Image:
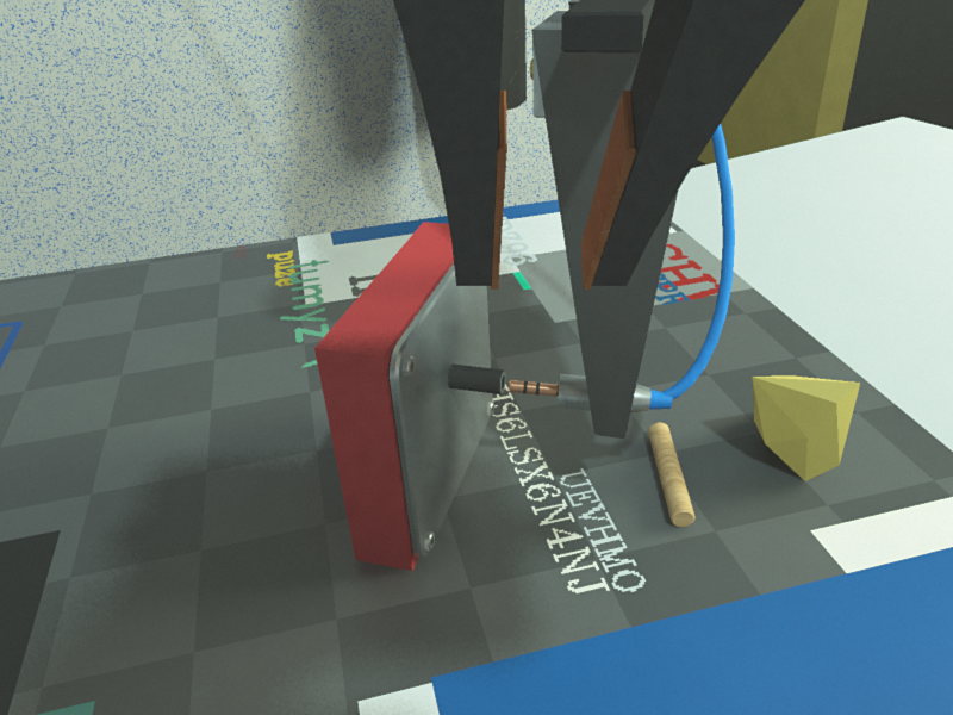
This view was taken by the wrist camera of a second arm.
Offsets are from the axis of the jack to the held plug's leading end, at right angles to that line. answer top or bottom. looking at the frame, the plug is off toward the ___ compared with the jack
bottom
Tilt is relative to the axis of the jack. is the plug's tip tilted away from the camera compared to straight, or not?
no
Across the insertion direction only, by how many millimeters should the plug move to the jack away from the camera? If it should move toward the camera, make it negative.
-3.5 mm
